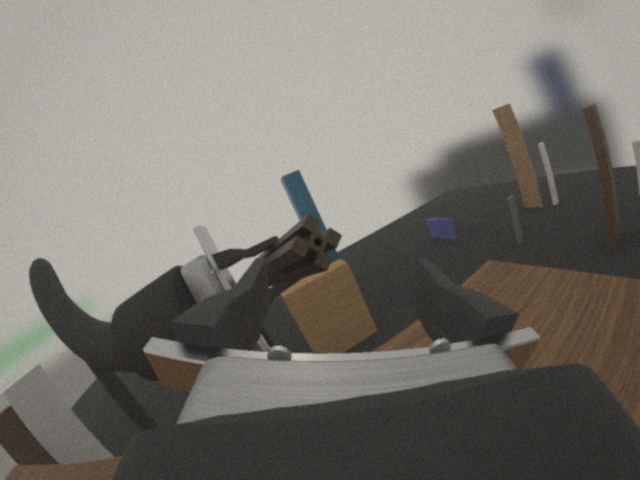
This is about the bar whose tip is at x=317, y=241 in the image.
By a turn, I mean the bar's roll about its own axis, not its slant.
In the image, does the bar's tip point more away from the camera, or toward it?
Toward
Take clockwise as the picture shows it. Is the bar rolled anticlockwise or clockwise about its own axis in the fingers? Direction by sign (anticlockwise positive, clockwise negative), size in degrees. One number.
32
